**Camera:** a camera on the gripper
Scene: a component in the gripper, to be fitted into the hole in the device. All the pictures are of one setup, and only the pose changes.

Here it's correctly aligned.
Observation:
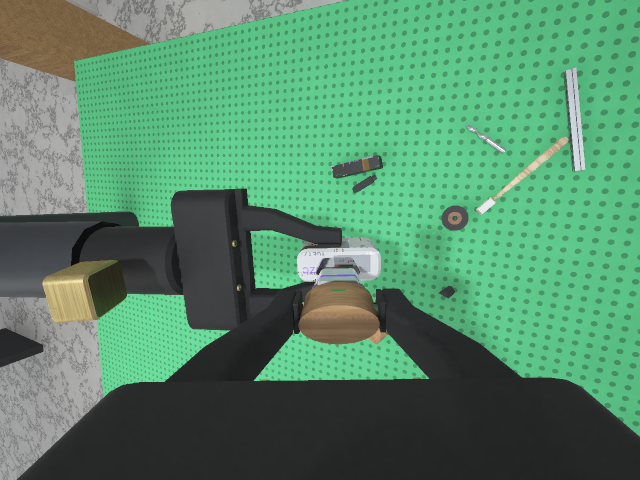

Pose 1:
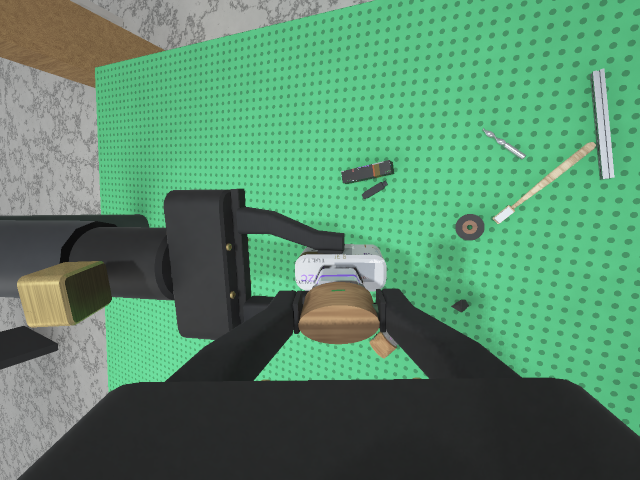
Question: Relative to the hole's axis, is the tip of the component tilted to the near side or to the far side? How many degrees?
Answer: Near side, 1.3°
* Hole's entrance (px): (338, 275)
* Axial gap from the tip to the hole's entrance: 3.3 mm

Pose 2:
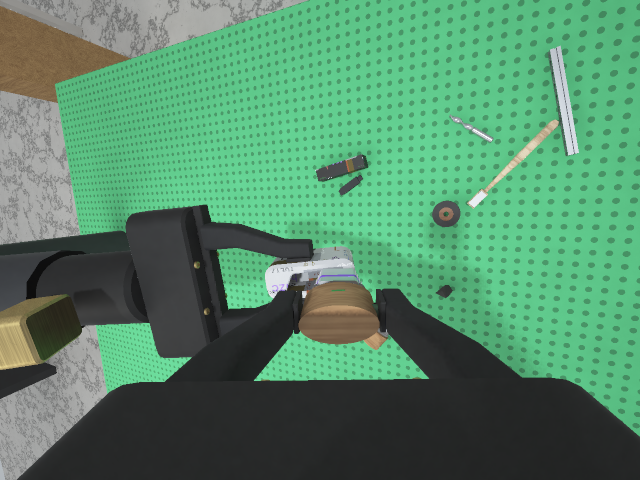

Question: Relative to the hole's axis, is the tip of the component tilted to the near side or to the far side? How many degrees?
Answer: 0.0°

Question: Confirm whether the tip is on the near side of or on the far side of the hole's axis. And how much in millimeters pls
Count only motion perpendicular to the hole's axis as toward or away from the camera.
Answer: Near side, 7.3 mm
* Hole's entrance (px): (309, 281)
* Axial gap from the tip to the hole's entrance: 3.6 mm

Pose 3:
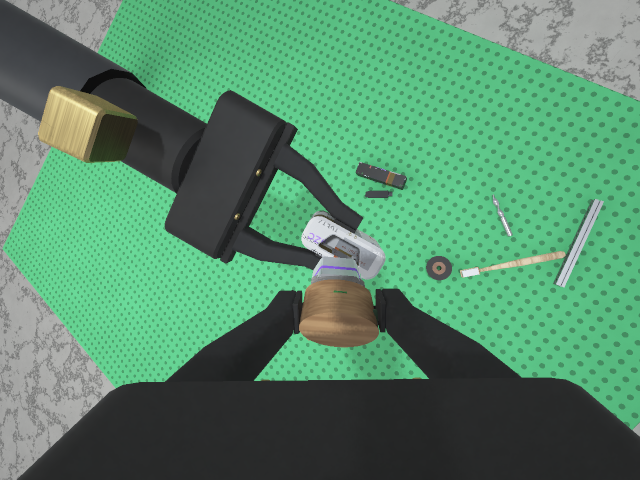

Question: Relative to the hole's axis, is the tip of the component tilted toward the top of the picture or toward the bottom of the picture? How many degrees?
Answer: Up, 9.5°

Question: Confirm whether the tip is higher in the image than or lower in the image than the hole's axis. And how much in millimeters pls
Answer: Lower, 6.1 mm
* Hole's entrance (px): (342, 249)

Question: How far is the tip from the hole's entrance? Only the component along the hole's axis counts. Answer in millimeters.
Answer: Hard to tell from nearly end-on: probably 12 to 34 mm. A side view would settle it.

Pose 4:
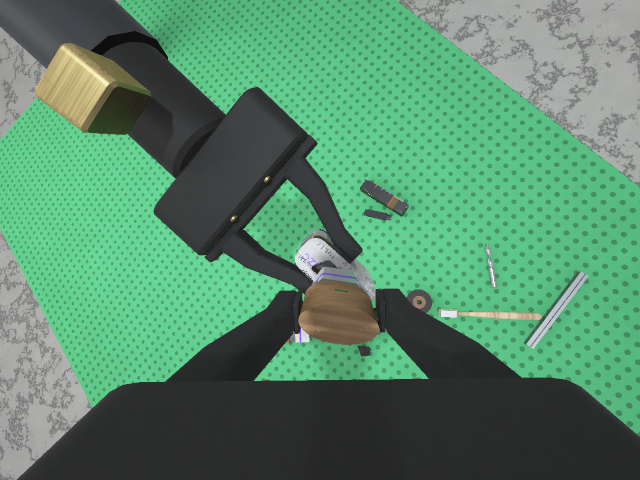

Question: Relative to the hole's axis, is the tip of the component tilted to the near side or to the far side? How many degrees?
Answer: 0.0°

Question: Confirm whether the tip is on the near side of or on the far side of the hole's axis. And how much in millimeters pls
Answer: Near side, 2.3 mm
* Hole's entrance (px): (334, 277)
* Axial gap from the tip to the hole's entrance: 4.9 mm

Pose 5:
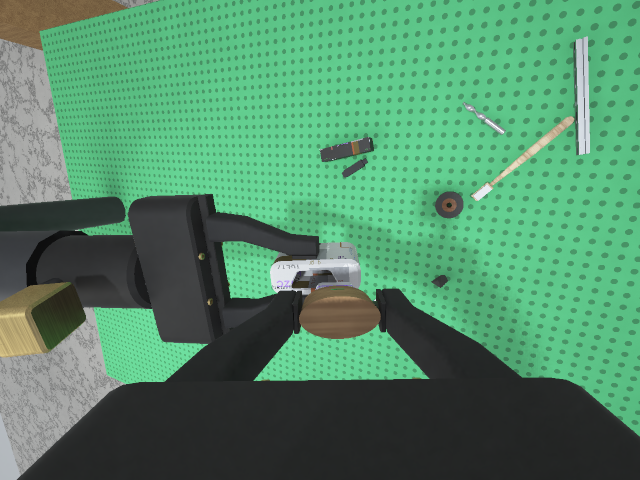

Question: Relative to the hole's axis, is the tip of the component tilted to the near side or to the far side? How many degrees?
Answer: Far side, 17.3°

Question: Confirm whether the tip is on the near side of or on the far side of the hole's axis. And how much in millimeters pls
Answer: Far side, 3.7 mm
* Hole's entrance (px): (314, 279)
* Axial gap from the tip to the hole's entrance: 6.6 mm

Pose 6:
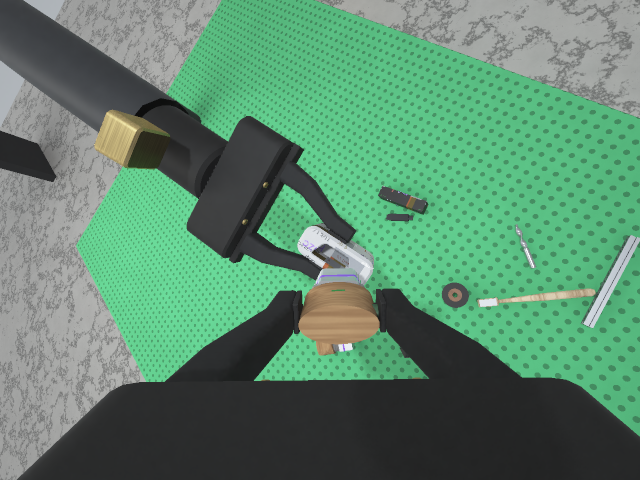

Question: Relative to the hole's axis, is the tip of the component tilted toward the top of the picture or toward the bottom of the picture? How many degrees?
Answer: Up, 5.2°

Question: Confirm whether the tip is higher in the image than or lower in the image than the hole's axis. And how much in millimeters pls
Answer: Lower, 6.4 mm
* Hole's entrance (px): (332, 257)

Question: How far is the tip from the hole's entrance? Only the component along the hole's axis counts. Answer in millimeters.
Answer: Hard to tell from nearly end-on: probably 26 to 49 mm. A side view would settle it.
